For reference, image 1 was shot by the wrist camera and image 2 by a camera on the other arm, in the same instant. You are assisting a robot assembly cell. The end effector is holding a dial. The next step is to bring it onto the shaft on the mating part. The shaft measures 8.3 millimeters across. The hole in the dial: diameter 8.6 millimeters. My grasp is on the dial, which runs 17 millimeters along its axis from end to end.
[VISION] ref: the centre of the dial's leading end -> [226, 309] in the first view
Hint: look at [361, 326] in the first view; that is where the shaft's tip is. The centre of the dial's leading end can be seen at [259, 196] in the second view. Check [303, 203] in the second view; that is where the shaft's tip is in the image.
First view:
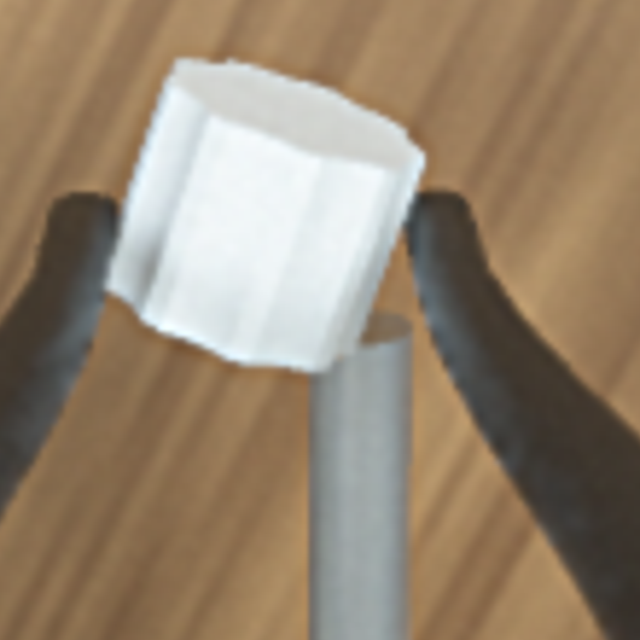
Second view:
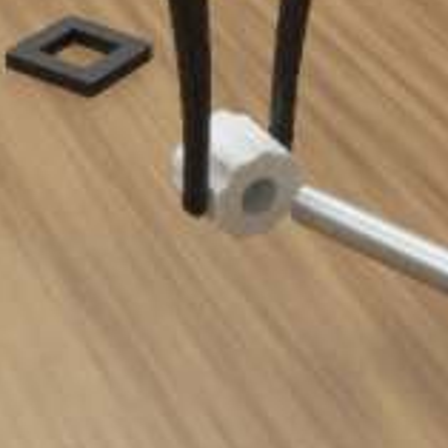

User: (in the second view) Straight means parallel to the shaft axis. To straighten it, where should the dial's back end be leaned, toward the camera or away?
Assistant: It should be leaned toward the camera.

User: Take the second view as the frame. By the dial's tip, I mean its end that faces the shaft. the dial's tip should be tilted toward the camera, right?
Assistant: no

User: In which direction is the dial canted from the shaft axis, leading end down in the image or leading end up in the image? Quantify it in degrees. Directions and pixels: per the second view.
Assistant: Down, 11.9°

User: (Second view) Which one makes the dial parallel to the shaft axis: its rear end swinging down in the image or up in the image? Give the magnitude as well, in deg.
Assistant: Down, 11.9°

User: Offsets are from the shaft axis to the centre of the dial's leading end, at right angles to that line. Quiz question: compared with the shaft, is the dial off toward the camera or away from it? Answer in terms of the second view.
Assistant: Toward it
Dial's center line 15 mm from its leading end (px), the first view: [288, 134]
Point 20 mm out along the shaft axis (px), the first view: [362, 86]
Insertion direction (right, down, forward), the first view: [0.00, 0.97, 0.25]
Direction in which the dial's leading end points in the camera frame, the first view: [-0.32, 0.92, 0.24]
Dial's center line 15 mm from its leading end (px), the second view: [219, 160]
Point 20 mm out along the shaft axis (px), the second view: [227, 167]
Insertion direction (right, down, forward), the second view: [0.78, 0.43, -0.45]
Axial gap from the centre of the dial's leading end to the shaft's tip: 3 mm
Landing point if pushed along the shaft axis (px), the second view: [272, 203]
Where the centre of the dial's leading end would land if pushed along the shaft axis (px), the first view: [227, 350]

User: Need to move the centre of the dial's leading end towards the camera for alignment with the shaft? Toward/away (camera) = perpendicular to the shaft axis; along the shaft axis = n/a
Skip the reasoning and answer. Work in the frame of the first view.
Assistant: No

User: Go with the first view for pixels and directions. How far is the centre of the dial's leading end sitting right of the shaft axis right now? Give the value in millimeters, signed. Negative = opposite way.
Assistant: -11

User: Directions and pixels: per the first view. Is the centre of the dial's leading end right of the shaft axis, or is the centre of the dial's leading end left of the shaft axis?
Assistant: Left
